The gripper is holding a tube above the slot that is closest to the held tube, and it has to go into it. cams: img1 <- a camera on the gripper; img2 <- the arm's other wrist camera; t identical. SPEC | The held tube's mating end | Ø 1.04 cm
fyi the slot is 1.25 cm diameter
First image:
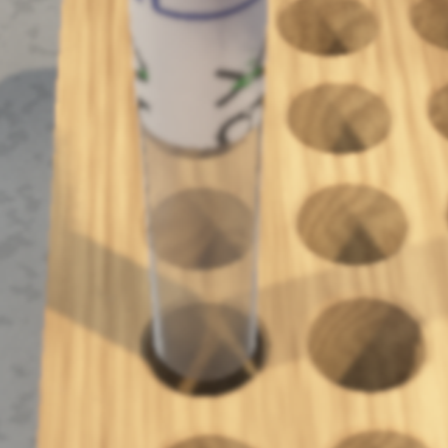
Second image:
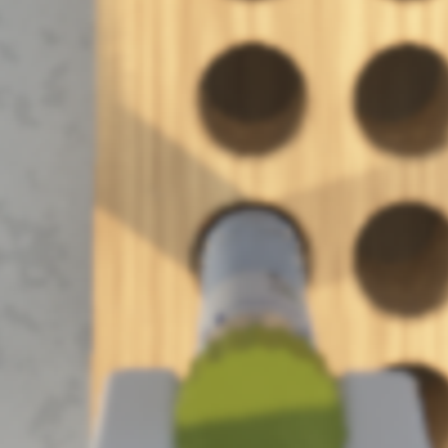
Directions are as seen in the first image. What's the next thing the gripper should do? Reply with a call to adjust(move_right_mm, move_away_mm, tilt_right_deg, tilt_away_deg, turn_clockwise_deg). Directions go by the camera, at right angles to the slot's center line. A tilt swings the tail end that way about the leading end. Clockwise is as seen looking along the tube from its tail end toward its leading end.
adjust(0.0, -0.1, 0, 0, 0)
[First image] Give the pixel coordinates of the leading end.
(205, 343)
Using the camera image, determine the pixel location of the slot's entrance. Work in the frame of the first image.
(205, 345)
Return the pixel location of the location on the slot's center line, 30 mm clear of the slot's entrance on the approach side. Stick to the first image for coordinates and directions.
(200, 126)
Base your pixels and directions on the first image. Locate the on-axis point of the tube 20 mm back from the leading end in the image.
(202, 207)
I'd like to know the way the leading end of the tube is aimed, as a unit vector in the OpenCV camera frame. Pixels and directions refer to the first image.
[0.02, 0.54, 0.84]
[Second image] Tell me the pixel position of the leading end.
(252, 258)
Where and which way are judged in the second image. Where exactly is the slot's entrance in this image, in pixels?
(252, 259)
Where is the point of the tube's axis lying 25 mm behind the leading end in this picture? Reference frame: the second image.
(254, 311)
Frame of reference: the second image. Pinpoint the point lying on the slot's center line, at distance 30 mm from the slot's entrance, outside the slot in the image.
(254, 325)
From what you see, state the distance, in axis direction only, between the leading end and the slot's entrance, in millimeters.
0.2
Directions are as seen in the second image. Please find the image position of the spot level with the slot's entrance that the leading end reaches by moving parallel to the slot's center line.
(252, 258)
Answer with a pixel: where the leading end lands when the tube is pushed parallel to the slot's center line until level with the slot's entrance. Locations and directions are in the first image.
(205, 344)
